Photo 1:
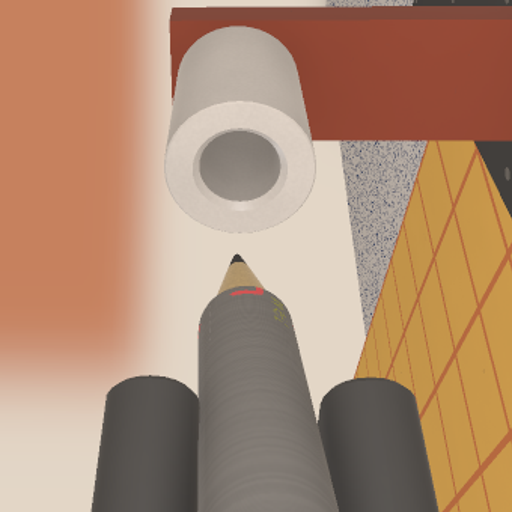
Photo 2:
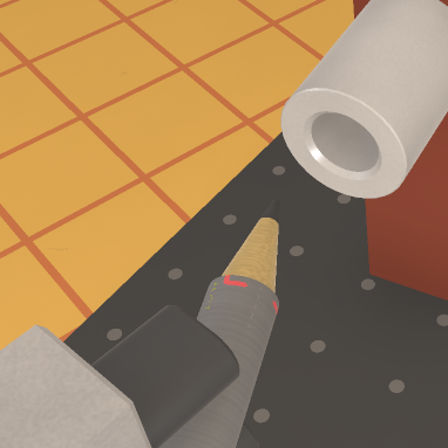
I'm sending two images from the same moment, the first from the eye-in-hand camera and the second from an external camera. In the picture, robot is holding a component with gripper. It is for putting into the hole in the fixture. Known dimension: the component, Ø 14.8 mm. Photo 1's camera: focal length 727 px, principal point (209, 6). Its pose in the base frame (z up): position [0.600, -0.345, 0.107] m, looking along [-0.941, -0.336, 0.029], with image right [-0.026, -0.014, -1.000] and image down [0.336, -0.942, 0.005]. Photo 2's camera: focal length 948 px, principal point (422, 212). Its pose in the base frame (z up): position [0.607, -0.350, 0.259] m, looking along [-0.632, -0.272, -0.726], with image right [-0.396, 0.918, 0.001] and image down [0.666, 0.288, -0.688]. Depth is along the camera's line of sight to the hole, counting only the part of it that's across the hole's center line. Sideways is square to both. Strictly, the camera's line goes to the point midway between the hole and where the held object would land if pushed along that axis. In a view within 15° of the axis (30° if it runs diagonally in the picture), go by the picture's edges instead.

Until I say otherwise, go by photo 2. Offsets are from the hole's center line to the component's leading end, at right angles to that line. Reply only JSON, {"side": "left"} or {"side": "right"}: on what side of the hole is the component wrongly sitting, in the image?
{"side": "left"}

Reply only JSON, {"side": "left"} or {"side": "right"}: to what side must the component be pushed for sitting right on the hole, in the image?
{"side": "right"}

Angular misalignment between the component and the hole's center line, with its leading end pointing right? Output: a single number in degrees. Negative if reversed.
-14

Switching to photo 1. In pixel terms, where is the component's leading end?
(237, 257)

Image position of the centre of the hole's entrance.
(239, 170)

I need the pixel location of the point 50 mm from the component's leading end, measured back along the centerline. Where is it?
(257, 431)

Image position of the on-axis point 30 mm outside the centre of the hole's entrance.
(242, 261)

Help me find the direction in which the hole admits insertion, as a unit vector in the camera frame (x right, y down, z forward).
[0.03, -0.34, 0.94]

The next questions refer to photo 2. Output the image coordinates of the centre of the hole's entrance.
(342, 146)

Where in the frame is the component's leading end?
(276, 201)

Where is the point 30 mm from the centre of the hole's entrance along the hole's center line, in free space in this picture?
(280, 231)

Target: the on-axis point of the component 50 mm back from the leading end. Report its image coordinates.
(210, 395)

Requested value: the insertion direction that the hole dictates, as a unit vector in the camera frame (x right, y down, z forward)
[0.40, -0.67, 0.63]

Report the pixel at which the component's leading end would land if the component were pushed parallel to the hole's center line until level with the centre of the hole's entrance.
(323, 138)

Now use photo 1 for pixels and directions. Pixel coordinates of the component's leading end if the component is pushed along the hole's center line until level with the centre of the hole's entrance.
(235, 189)
